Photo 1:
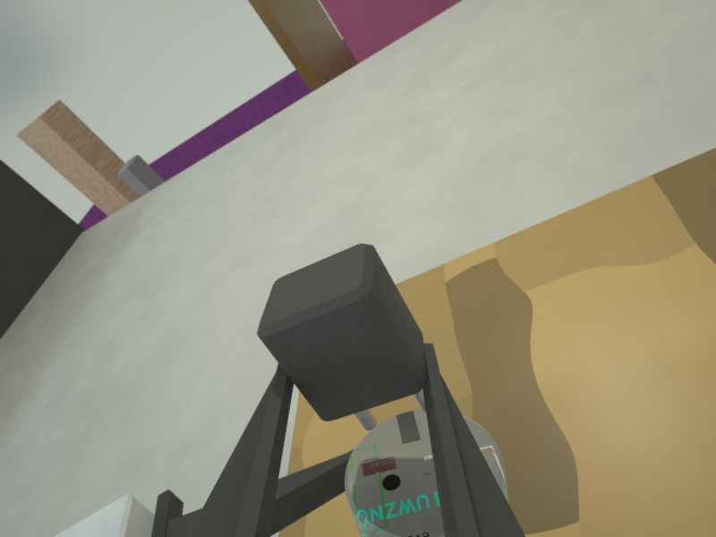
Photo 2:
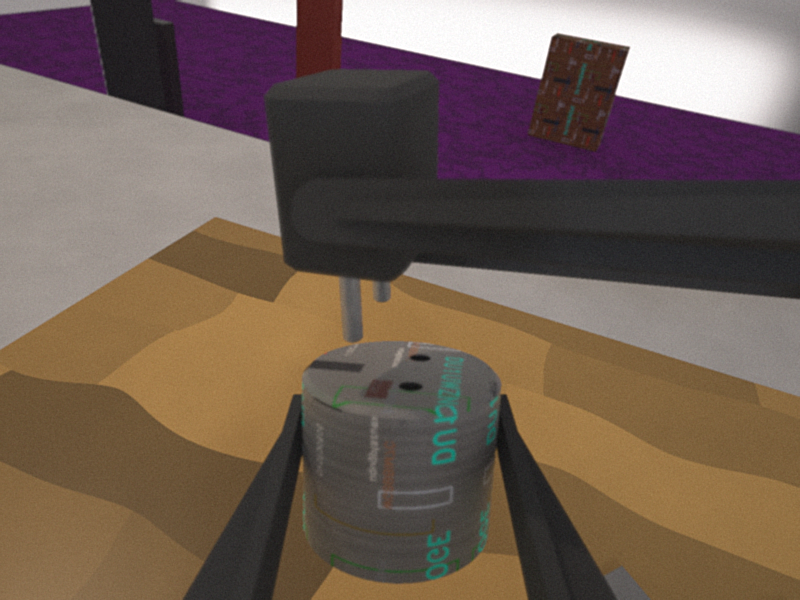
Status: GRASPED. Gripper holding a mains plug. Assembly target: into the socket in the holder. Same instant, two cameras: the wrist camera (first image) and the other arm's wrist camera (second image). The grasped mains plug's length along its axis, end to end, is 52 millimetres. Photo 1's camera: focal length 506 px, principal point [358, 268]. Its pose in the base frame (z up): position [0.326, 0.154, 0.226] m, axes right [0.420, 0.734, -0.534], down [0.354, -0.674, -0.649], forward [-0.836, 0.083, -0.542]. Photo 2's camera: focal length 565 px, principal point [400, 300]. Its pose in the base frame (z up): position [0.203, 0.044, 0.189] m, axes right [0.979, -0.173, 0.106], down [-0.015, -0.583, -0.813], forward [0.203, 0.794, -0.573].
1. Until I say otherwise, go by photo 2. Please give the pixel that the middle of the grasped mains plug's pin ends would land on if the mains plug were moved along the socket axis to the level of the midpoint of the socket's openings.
[367, 370]

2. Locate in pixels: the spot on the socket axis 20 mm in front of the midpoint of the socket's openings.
[419, 289]

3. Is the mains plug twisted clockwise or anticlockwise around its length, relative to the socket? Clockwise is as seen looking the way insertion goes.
clockwise

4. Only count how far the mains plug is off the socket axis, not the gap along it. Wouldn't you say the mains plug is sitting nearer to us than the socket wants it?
Yes

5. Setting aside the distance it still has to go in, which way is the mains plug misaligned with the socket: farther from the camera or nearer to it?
Nearer

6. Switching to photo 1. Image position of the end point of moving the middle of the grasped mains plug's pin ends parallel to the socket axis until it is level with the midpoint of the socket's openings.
[408, 446]

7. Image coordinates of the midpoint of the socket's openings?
[423, 474]

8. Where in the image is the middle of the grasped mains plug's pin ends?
[400, 416]

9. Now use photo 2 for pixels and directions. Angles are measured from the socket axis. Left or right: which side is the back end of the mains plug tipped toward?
Left

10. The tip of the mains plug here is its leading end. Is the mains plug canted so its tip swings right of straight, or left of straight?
Right

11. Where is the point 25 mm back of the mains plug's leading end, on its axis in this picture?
[363, 214]

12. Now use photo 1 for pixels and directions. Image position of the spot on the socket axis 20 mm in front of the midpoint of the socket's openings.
[411, 425]

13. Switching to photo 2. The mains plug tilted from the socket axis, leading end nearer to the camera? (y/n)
no

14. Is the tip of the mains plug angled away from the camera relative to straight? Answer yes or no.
yes

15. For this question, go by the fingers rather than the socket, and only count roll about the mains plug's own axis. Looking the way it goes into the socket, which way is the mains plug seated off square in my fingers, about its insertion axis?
Clockwise

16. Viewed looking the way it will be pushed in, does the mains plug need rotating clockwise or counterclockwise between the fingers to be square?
counterclockwise

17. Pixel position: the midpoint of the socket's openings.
[415, 371]

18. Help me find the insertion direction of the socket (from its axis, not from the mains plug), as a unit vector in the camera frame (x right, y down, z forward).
[-0.03, 0.97, 0.24]

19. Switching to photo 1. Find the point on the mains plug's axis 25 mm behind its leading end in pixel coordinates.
[362, 357]

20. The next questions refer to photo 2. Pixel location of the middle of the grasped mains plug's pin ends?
[368, 317]

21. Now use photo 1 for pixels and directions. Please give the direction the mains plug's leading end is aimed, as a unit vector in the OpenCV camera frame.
[0.45, 0.77, 0.44]
